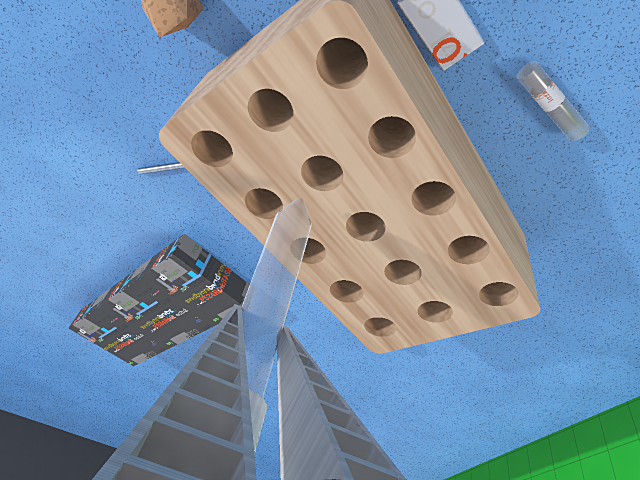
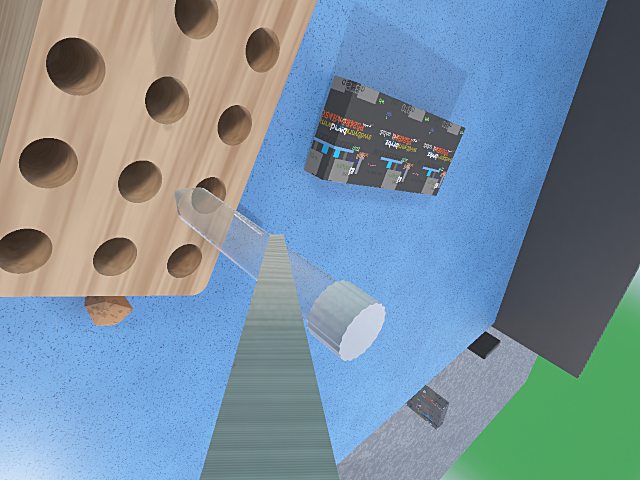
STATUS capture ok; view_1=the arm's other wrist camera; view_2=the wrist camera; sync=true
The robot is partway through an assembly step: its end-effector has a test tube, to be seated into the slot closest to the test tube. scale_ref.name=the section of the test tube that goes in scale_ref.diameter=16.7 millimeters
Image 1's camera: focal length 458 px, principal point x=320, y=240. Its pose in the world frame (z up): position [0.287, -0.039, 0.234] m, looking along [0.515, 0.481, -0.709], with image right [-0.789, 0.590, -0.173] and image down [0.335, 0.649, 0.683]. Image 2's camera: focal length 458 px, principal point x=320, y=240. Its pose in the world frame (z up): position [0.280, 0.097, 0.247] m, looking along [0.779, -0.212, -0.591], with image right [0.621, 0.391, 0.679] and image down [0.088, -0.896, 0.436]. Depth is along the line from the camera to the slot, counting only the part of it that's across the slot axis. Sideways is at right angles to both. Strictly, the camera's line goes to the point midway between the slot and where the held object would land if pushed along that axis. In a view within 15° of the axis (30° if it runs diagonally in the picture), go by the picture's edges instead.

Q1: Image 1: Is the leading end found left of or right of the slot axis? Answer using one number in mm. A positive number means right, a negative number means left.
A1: -6.1

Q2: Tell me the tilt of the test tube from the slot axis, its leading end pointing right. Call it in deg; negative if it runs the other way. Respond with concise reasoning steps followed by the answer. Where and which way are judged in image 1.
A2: Leading end at x=299, y=201
50 mm back along its center line: x=273, y=281
If it were straight, that would be at x=273, y=281
The difference has a component of 0.0 px right
At about 2.55 px/mm, that's 0.0 / 2.55 = 0.0 mm
Its rear end leans asin(0.0 / 50) = 0° that way
=> 0

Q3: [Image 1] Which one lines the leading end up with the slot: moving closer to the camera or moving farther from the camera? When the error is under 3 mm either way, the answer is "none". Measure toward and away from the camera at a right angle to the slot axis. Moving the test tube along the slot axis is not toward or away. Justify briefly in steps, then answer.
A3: Image 1: leading end at x=299, y=201, slot at x=322, y=173
Image 2: leading end at x=178, y=192, slot at x=140, y=182
Let g be the gap along the axis, d the offset away from image 1's camera, and s the offset to the right in image 1
s ≈ -6.1 mm
In image 1 it looks 15.3 mm out along the axis: 0.6 g + 0.8 d + 0.02 s = 15.3
In image 2 it looks -6.8 mm across the axis (down is positive): -0.9 d - 0.43 s = -6.8
Solving: g = 11.7 mm, d = 10.5 mm
=> Closer
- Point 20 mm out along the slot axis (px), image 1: x=314, y=200
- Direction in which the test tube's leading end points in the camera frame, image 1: [0.17, -0.68, 0.71]
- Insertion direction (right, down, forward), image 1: [0.17, -0.68, 0.71]
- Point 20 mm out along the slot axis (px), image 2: x=161, y=199
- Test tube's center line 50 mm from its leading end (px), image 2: x=241, y=240
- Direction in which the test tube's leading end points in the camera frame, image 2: [-0.68, -0.44, 0.59]
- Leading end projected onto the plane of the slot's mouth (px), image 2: x=165, y=183
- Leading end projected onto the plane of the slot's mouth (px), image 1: x=304, y=186
